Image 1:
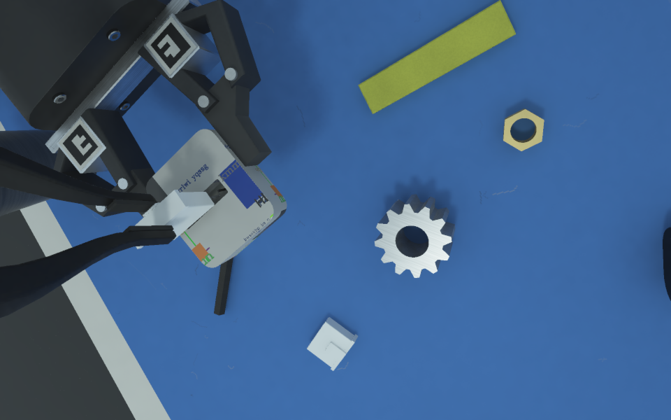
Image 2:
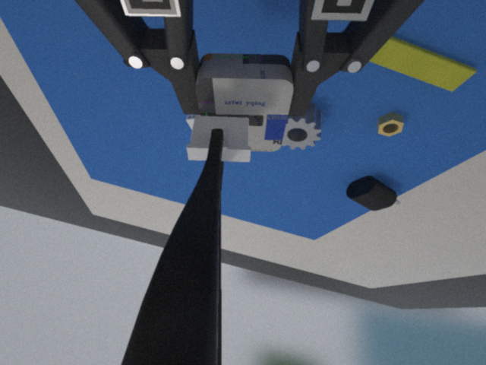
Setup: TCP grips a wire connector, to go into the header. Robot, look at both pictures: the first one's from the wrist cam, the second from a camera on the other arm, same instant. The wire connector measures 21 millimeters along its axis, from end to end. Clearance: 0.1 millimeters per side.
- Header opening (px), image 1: (202, 204)
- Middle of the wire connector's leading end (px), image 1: (189, 216)
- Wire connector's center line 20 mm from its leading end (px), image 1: (156, 219)
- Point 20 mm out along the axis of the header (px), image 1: (173, 212)
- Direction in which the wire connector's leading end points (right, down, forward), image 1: [0.27, -0.05, 0.96]
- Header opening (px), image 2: (236, 120)
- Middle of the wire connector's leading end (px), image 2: (222, 122)
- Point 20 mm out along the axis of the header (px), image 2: (235, 155)
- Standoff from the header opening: 1.2 mm
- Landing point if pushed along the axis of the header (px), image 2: (222, 120)
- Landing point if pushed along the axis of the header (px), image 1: (191, 215)

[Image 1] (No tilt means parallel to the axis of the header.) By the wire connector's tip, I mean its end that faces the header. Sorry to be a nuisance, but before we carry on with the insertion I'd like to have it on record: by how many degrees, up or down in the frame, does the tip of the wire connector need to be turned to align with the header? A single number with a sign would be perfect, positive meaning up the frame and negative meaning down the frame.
+6°

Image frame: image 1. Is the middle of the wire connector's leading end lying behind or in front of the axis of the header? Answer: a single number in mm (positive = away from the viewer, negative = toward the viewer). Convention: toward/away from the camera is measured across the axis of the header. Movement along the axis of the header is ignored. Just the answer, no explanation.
6.1

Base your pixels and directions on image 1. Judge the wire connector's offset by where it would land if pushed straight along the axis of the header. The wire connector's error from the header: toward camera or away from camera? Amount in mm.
Away from camera, 6.1 mm.

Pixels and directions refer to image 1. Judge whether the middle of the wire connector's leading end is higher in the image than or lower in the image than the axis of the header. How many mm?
Lower, 3.0 mm

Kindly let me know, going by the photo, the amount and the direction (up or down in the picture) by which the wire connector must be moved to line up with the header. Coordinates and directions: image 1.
Up, 3.0 mm

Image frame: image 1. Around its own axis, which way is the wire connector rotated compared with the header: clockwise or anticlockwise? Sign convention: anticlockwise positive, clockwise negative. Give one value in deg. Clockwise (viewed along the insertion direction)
-2

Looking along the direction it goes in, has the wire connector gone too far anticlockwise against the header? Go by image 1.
No

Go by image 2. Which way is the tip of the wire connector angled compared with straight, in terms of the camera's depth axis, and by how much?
Away from the camera, 6°

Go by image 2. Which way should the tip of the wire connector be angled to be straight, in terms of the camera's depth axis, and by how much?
Toward the camera, 6°
